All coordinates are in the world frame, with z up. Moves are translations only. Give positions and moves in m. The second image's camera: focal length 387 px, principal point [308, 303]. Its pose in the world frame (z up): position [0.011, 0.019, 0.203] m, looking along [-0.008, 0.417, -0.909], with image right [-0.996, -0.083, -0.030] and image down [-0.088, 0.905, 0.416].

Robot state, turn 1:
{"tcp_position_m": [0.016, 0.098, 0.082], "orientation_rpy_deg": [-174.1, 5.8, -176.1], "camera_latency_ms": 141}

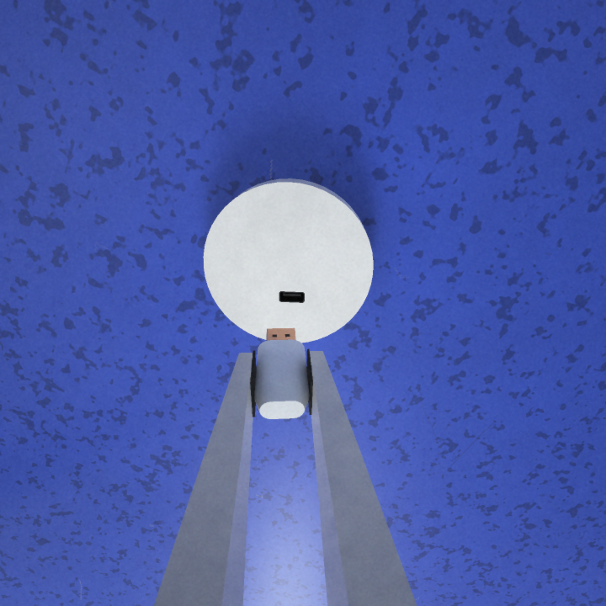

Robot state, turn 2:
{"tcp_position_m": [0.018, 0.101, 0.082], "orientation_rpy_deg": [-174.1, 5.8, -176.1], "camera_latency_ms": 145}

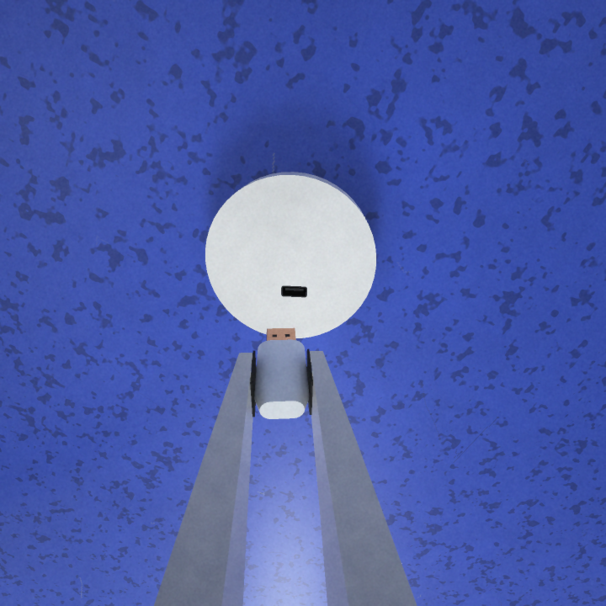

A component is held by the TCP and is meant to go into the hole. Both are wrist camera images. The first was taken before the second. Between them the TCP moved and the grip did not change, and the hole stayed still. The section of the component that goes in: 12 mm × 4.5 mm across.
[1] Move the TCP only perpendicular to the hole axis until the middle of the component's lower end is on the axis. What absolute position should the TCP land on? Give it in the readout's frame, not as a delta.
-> [0.015, 0.101, 0.082]

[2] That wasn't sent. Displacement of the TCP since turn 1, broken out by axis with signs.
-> [0.002, 0.003, 0.000]

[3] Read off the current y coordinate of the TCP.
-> 0.101 m

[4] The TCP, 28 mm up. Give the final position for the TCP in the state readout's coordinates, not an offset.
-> [0.018, 0.101, 0.110]
